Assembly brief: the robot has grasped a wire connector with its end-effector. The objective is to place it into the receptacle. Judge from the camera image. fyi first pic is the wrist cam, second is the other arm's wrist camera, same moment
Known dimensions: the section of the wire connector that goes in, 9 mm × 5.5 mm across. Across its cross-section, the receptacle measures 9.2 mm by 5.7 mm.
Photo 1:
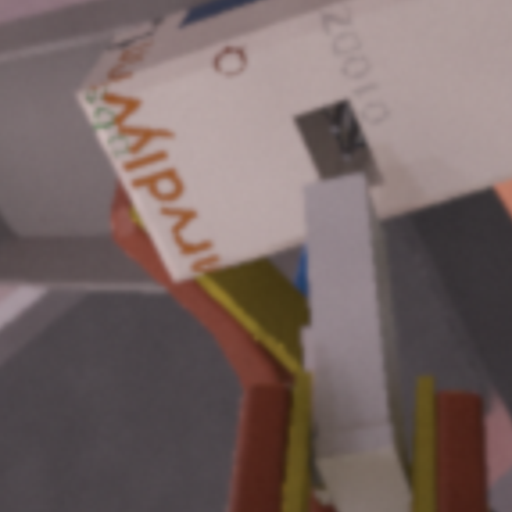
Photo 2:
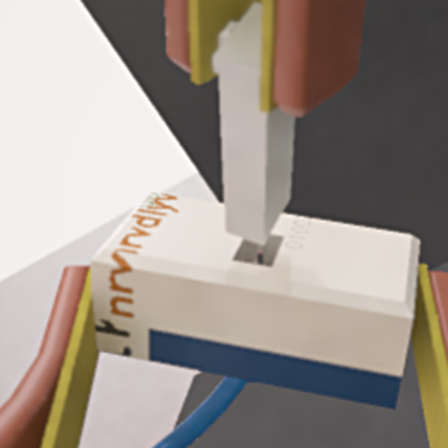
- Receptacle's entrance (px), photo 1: [339, 150]
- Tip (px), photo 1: [344, 209]
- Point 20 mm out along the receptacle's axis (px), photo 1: [310, 255]
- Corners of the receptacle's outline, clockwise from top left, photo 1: [291, 116], [348, 97], [385, 183], [329, 201]
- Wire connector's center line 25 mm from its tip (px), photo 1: [364, 440]
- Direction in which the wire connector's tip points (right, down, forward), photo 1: [-0.10, -0.77, 0.64]
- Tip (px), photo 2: [258, 216]
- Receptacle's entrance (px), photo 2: [259, 247]
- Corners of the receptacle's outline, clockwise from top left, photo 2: [247, 229], [285, 236], [271, 267], [231, 260]
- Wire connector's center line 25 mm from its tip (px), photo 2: [260, 69]
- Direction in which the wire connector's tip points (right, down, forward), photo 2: [-0.04, 0.65, 0.76]
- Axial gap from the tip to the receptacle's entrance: 6.6 mm
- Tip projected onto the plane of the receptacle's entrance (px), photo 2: [255, 258]
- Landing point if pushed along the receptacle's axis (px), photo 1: [352, 177]
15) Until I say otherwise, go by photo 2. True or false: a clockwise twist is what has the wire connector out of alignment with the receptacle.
True
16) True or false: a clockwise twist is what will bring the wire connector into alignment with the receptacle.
False
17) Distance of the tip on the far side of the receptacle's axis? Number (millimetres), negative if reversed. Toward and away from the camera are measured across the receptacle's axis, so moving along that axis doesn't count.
-3.0
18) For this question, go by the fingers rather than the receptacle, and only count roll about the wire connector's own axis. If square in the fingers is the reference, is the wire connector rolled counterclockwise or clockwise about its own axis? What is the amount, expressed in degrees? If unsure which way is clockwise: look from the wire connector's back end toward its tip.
Counterclockwise, 14°
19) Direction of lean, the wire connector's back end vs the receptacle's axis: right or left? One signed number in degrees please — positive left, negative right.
2
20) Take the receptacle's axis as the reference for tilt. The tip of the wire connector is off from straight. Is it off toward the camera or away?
away
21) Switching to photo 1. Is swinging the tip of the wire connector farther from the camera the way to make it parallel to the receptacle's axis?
Yes
